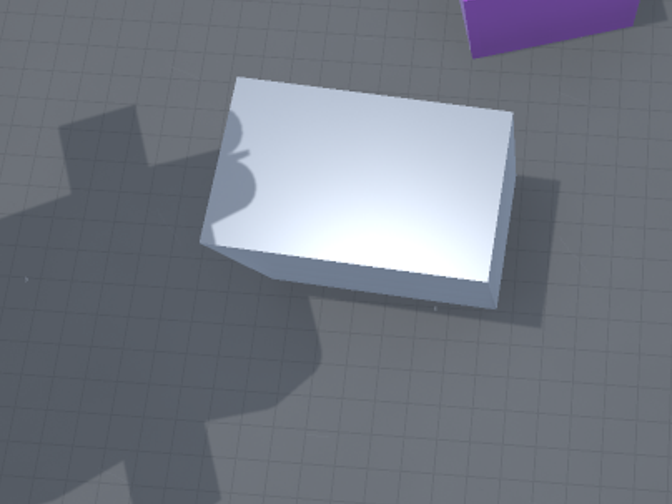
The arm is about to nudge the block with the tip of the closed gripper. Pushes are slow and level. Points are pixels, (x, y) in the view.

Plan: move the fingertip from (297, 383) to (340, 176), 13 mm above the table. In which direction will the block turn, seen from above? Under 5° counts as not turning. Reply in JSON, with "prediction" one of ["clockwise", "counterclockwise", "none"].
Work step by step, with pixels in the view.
In the view, it goes mostly up.
The center of mass is at (379, 204). Projected to the push's height, it's at (389, 218).
The push's line passes left of the center of mass.
Pushing up, left of the center of mass, turns it clockwise.
Answer: {"prediction": "clockwise"}
